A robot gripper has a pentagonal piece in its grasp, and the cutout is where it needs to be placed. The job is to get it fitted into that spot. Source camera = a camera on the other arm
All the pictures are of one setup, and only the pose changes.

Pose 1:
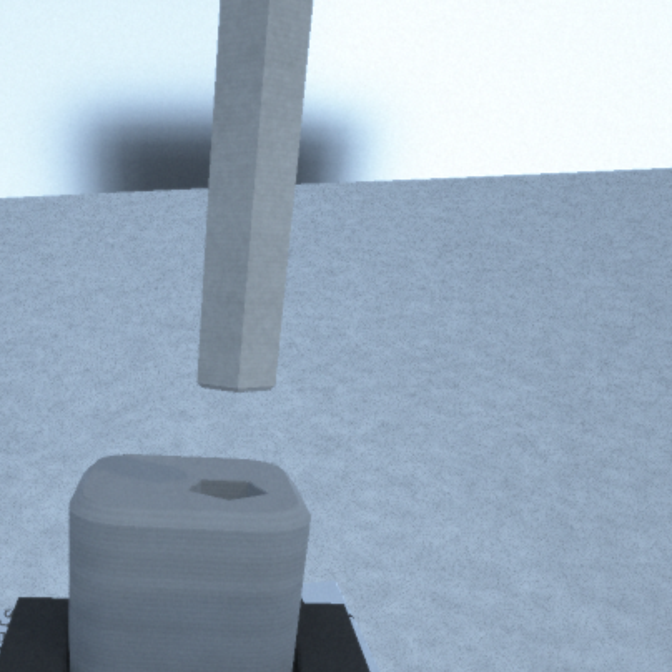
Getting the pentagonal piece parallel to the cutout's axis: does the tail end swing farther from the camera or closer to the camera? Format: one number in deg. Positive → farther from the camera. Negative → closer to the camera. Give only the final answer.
0

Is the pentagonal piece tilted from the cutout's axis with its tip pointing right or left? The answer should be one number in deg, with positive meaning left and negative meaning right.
0

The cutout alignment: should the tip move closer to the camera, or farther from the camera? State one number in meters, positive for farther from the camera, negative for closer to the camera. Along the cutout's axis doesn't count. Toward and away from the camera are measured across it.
0.0000

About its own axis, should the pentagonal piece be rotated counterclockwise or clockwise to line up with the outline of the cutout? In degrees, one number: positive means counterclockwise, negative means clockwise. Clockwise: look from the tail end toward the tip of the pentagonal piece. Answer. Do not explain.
0

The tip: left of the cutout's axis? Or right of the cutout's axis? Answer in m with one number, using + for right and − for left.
0.0000

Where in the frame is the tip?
[234, 387]

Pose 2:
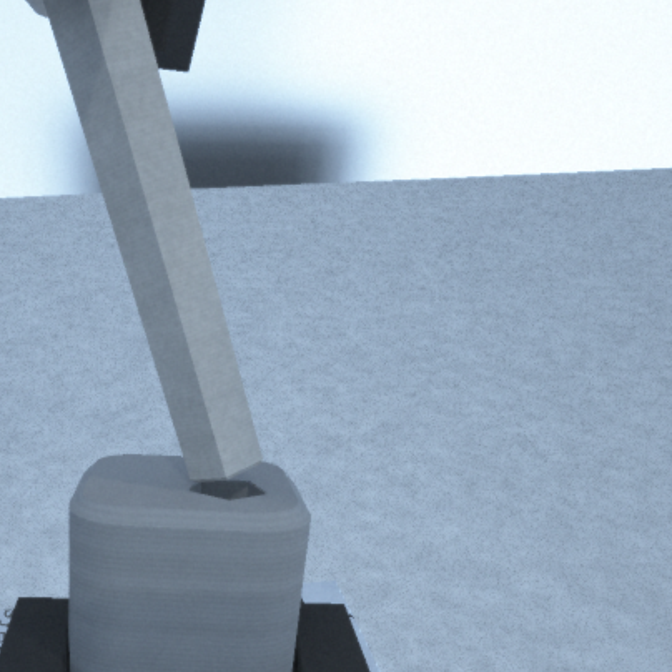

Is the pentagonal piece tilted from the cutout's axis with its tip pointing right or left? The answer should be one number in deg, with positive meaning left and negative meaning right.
-20

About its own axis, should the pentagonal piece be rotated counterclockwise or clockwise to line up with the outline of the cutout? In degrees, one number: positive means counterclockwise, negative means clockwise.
4

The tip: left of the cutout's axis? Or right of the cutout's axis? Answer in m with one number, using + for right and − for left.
-0.0001

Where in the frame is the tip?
[227, 470]
